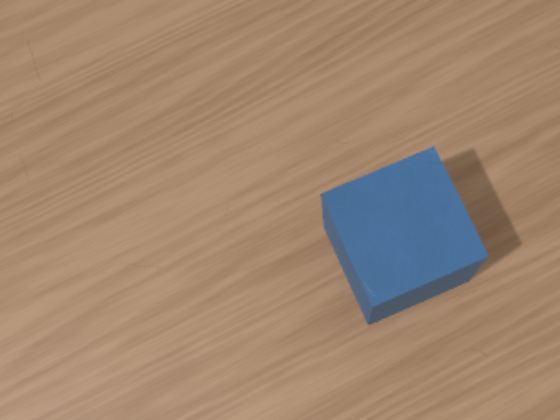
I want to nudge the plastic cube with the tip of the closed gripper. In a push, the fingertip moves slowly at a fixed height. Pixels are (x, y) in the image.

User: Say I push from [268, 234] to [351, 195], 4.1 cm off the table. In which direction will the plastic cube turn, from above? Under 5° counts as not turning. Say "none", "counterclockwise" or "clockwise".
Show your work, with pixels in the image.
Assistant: In the image, it goes mostly right.
The center of mass is at [399, 240]. Projected to the push's height, it's at [403, 227].
The push's line passes above the center of mass.
Pushing right, above the center of mass, turns it clockwise.
Answer: clockwise
